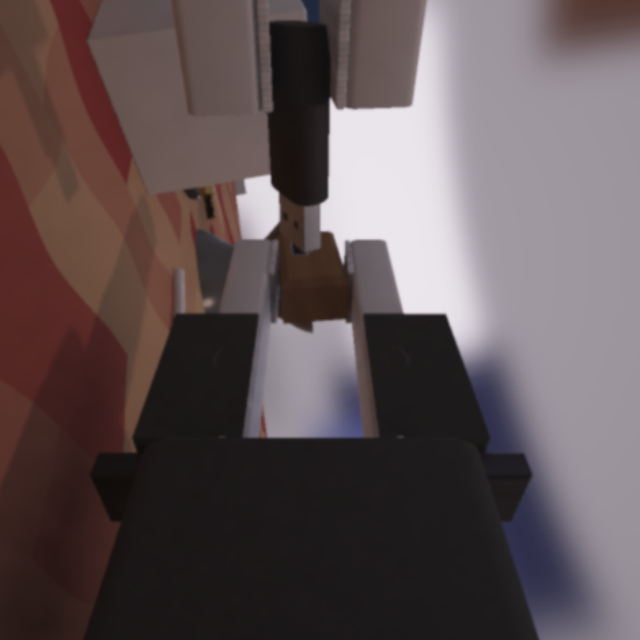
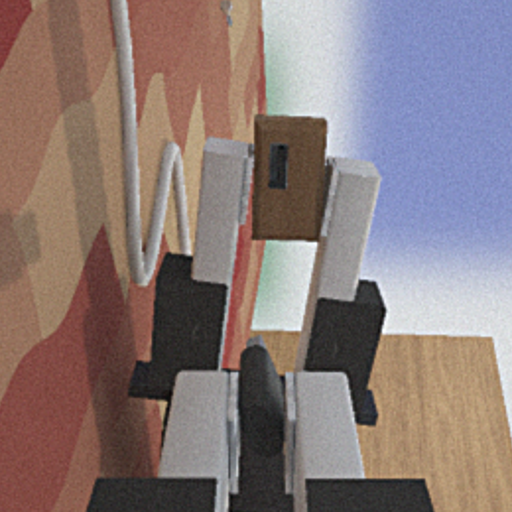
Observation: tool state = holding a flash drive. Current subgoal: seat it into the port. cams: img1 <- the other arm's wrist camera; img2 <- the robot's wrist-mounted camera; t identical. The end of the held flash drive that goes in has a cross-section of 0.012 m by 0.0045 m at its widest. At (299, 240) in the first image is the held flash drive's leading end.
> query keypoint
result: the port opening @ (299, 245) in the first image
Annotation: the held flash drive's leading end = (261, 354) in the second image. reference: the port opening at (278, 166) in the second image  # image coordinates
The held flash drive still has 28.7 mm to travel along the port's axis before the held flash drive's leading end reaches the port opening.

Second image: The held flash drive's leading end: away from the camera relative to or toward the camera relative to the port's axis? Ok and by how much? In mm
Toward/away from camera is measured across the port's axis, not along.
away, 47.8 mm
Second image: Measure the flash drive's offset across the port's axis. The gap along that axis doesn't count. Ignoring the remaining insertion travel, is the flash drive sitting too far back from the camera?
Yes.
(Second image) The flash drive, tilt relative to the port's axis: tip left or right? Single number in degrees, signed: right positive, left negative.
0
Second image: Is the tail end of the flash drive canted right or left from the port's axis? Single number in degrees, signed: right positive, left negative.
0
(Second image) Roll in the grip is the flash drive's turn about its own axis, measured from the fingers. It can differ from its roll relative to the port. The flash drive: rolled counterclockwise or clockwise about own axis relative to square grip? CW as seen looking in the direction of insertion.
counterclockwise
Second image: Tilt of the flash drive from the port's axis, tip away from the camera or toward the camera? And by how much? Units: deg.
away, 1 degree
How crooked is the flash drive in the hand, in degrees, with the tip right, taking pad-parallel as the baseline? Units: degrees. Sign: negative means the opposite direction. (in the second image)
0
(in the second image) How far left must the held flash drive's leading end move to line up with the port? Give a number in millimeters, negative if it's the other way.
-6.6
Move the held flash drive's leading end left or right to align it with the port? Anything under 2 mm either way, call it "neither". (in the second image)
right
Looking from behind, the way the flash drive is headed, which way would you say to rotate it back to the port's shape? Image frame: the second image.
Clockwise.
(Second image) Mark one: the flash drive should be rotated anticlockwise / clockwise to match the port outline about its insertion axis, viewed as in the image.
clockwise
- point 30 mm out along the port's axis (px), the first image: (297, 163)
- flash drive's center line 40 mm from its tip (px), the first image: (296, 56)
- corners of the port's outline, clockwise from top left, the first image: (290, 237), (304, 237), (307, 254), (293, 255)
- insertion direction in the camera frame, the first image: [0.01, 0.85, 0.52]
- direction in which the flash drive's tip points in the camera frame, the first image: [0.00, 0.86, 0.51]
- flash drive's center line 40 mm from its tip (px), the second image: (261, 420)
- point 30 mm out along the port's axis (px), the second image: (280, 187)
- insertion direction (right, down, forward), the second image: [-0.02, -0.48, 0.88]
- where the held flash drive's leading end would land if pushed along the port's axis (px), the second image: (261, 318)
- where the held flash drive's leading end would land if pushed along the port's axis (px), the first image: (301, 335)
